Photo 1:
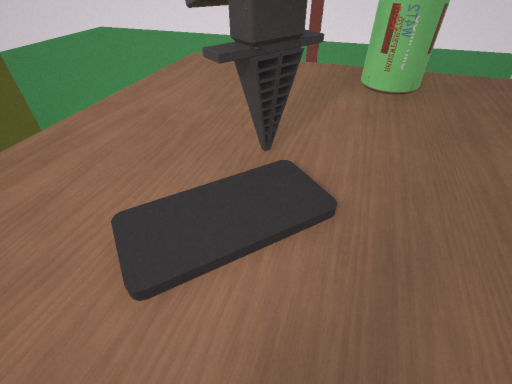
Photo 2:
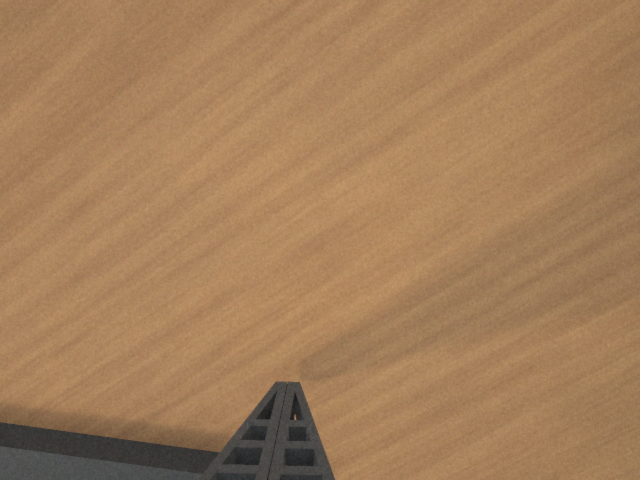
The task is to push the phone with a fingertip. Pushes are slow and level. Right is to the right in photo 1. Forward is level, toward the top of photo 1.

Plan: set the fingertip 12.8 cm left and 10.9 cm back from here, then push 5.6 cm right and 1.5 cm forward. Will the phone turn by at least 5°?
No
